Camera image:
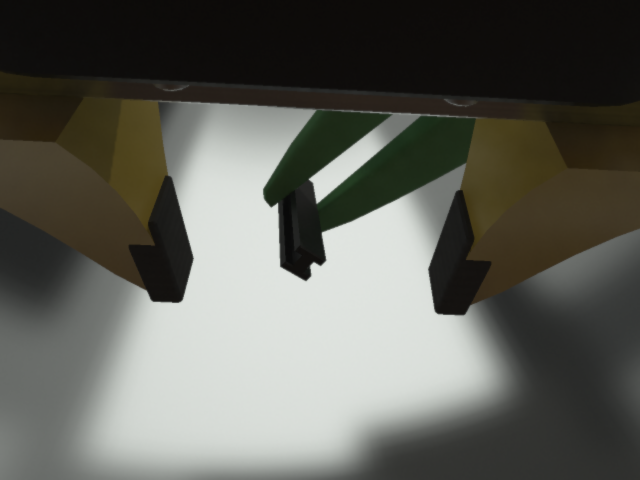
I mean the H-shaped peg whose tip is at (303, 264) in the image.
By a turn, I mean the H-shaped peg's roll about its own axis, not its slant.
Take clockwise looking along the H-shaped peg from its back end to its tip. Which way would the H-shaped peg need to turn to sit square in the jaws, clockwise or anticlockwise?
anticlockwise
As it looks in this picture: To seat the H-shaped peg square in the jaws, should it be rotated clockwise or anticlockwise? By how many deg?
clockwise, 17.1°
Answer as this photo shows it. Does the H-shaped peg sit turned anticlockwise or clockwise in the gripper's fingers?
anticlockwise
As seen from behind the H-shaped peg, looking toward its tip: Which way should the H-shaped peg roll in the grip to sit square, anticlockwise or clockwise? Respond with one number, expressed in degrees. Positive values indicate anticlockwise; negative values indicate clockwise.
17.1
